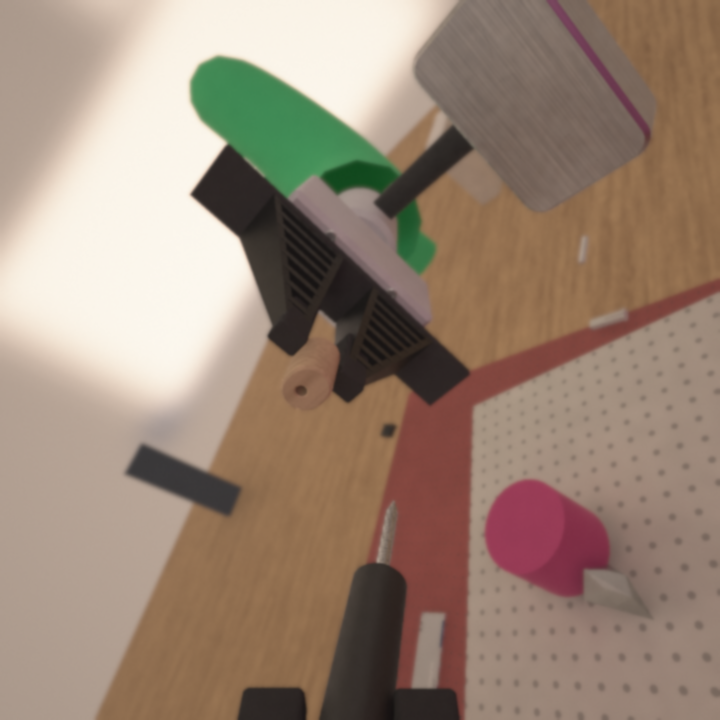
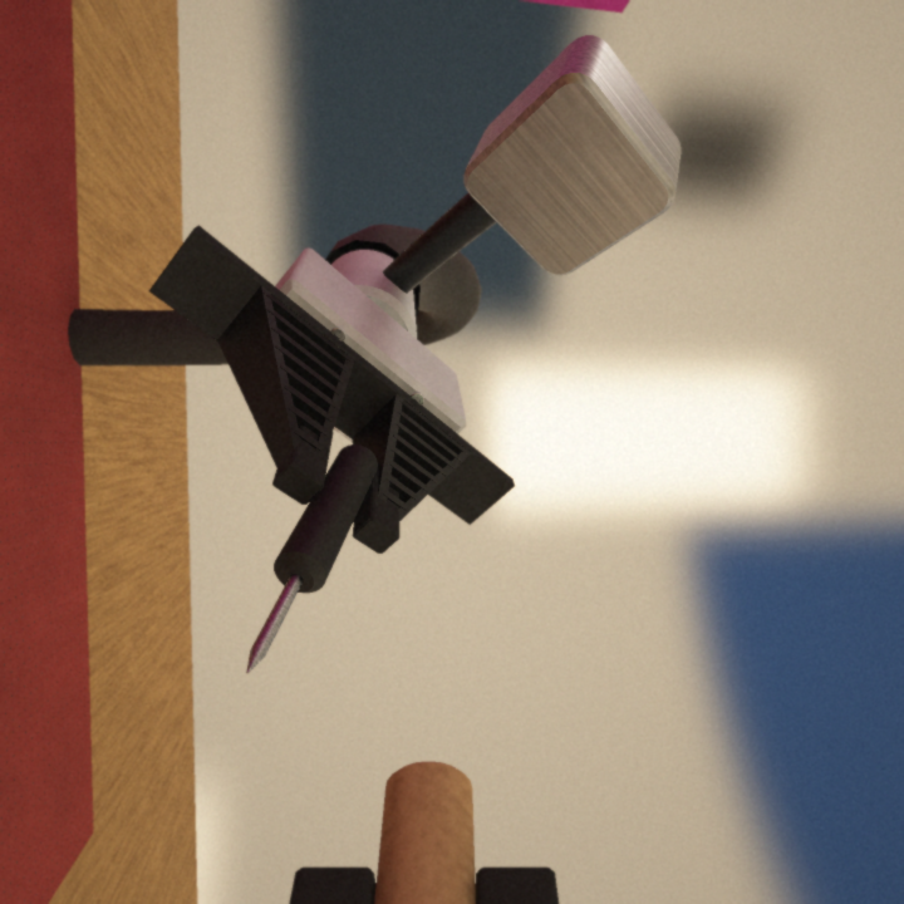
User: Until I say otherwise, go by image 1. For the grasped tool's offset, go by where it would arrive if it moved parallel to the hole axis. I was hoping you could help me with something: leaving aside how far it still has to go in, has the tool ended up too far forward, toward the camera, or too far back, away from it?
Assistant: back
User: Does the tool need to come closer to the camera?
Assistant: Yes.
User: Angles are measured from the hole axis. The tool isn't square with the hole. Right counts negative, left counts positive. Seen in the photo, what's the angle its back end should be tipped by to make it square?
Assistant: -7°
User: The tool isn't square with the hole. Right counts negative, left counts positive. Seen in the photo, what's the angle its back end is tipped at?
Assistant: 7°
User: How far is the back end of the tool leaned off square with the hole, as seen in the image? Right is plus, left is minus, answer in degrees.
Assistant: -7°
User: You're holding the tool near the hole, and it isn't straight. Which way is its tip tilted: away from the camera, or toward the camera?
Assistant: away
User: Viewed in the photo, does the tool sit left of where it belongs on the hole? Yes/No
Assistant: No
